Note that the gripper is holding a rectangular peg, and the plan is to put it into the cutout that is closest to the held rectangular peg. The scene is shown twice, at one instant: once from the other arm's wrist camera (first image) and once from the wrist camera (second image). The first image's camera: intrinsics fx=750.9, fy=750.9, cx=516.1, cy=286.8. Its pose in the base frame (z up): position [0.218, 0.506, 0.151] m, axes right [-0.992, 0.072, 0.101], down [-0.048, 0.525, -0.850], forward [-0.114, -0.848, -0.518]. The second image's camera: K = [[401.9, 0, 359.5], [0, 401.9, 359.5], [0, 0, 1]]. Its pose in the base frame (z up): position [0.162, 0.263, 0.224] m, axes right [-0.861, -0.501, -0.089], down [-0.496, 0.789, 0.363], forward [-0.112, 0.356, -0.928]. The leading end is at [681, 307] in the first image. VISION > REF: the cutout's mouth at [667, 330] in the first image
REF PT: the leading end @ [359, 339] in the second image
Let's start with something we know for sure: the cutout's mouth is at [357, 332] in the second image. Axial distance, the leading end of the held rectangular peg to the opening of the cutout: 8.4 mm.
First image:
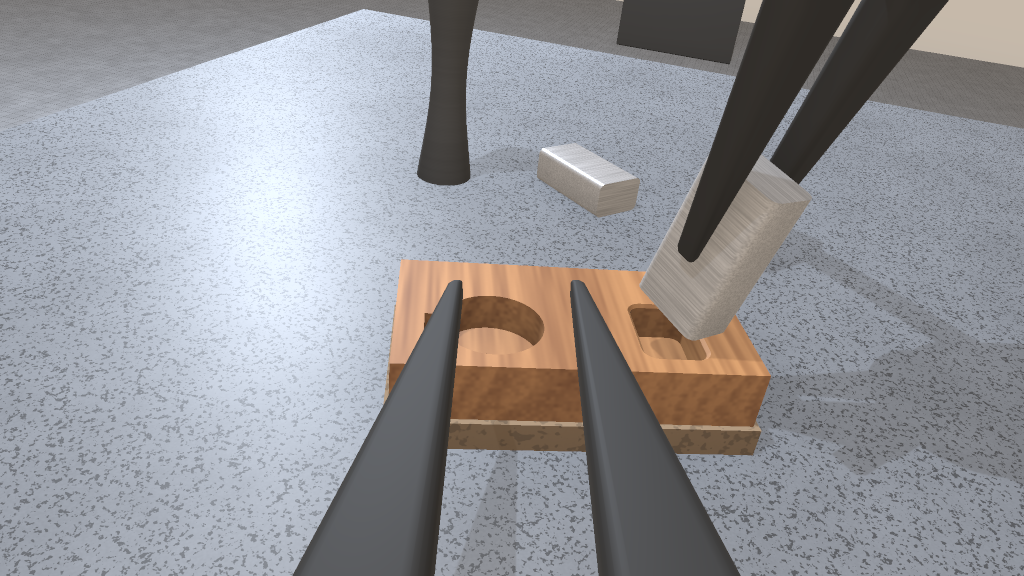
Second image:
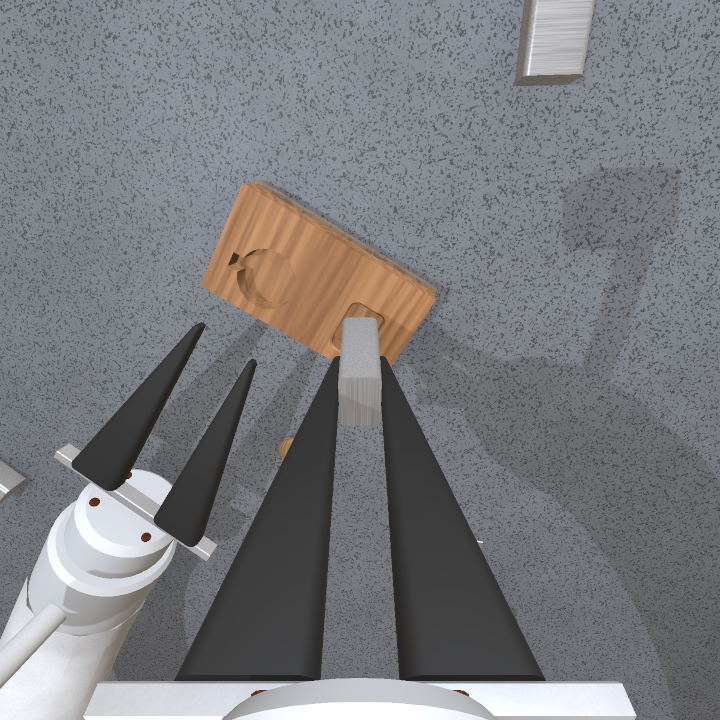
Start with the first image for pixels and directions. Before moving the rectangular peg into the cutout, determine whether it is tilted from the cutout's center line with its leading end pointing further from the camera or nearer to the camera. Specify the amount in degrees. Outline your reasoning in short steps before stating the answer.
If it were straight, the rectangular peg would be seen about 60° from end-on
It's seen about 57° from end-on
Its tail end leans 60 - 57 = 3° nearer to the camera, so its leading end points further from the camera
Final answer: further, 3 deg

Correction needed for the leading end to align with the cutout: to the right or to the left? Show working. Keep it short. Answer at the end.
Leading end at [681, 307], cutout at [667, 330]
Gap along the axis ≈ 8.4 mm
Pushed straight in, it lands at [675, 330]
Its miss has a component of 7.5 px to the right
Scale that way ≈ 3.42 px/mm
Offset = 7.5 / 3.42 = 2.2 mm
Final answer: left

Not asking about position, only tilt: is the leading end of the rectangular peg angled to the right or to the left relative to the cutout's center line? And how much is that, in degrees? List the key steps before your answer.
Leading end at [681, 307]
30 mm back along its center line: [729, 226]
If it were straight, that would be at [705, 215]
The difference has a component of 26.2 px to the right
At about 3.8 px/mm, that's 26.2 / 3.8 = 6.9 mm
Its tail end leans asin(6.9 / 30) = 13° that way, so its leading end points to the left
Final answer: left, 13 deg

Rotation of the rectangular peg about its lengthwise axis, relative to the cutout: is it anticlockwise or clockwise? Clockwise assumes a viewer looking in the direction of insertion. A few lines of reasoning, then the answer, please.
Across its leading end, its midline runs from [655, 279] to [709, 336]
Matched to the cutout, that would run from [672, 279] to [690, 336]
So it's rolled about 29° anticlockwise
Final answer: anticlockwise
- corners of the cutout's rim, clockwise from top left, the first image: [628, 304], [685, 307], [710, 358], [647, 356]
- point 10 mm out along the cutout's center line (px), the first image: [674, 302]
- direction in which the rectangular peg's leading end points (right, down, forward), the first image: [-0.29, 0.74, 0.61]
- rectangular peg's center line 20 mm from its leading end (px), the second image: [359, 362]
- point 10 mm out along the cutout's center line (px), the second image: [355, 338]
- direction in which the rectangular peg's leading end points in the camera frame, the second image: [0.00, -0.56, 0.83]
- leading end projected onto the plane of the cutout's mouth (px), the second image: [361, 334]
